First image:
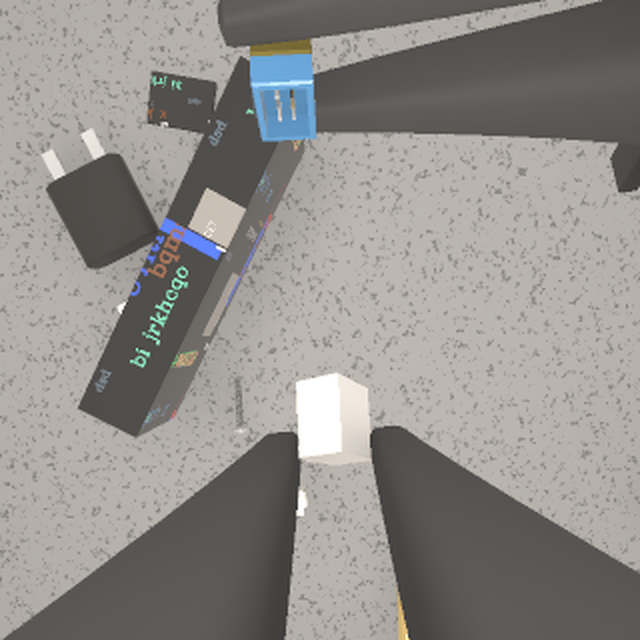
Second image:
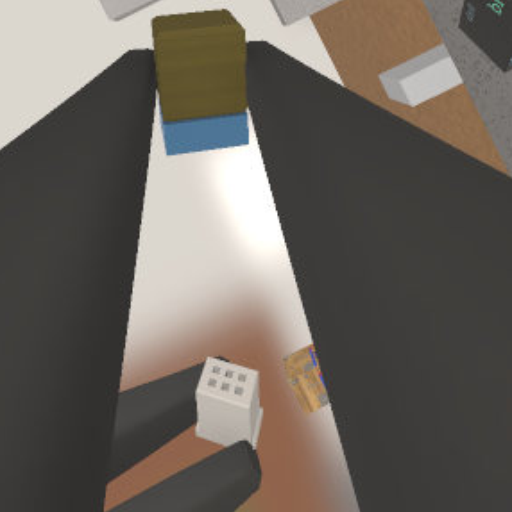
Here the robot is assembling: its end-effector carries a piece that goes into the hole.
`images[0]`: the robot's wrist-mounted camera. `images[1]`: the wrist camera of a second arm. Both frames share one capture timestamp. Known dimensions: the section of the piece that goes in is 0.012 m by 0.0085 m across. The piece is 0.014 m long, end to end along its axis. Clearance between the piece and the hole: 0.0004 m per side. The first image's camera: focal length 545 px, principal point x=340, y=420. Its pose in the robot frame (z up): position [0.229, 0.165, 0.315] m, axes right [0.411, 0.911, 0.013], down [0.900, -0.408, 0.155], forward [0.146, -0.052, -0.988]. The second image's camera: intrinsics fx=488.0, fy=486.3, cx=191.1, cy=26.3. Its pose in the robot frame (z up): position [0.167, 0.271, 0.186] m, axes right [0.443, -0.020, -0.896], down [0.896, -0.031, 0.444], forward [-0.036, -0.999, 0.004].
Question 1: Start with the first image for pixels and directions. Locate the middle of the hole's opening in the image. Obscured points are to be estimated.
x=285, y=114

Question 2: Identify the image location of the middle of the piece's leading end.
x=332, y=384

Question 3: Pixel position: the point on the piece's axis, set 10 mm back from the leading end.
x=335, y=436

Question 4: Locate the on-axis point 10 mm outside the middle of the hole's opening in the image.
x=287, y=156

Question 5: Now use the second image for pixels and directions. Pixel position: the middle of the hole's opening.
x=202, y=135

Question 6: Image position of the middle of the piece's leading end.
x=227, y=380

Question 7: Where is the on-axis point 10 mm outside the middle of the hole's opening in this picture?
x=205, y=178

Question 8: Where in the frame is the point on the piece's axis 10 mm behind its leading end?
x=229, y=412

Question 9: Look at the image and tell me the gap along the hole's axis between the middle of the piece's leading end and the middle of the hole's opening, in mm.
58 mm

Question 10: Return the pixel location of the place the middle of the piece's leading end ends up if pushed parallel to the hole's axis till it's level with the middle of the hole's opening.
x=214, y=152

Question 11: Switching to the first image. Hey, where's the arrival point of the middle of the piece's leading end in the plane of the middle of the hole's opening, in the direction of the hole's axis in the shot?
x=317, y=117

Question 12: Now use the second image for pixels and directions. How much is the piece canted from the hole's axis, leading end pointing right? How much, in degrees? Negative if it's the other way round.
0

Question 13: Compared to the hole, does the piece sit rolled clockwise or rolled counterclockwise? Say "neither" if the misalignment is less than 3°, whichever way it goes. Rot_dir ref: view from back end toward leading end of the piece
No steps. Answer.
Counterclockwise

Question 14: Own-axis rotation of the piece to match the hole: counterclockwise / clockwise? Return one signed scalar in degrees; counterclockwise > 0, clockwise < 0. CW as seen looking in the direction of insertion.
-28

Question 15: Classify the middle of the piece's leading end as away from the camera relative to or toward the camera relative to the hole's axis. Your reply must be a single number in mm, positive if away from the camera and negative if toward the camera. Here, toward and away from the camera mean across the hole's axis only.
-6

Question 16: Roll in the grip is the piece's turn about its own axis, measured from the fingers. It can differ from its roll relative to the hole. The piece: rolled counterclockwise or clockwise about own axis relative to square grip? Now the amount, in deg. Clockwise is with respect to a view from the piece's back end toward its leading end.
Counterclockwise, 28°
